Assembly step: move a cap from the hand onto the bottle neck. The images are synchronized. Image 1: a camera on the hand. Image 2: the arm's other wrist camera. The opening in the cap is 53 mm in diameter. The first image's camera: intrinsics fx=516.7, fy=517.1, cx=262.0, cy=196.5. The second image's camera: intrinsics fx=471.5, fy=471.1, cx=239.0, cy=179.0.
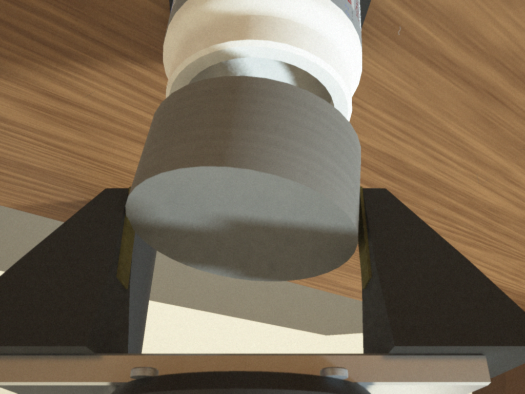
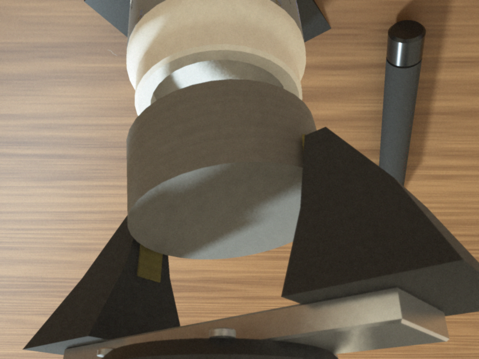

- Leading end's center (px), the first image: [255, 151]
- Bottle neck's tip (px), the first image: [258, 113]
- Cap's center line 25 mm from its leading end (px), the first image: [240, 234]
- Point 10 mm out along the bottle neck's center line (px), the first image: [255, 142]
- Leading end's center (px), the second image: [222, 144]
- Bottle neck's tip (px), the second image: [219, 108]
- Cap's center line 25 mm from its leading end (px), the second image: [232, 219]
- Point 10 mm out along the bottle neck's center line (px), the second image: [221, 135]
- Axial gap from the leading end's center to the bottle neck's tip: 13.2 mm
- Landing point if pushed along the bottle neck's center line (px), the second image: [220, 109]
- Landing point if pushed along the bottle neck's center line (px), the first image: [258, 112]

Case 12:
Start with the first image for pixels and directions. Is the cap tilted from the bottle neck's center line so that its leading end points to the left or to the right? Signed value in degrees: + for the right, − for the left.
4

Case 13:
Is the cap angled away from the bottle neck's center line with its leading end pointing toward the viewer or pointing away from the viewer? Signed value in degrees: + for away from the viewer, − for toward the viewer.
1

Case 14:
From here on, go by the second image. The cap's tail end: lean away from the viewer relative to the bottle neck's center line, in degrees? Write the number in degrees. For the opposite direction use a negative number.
-1
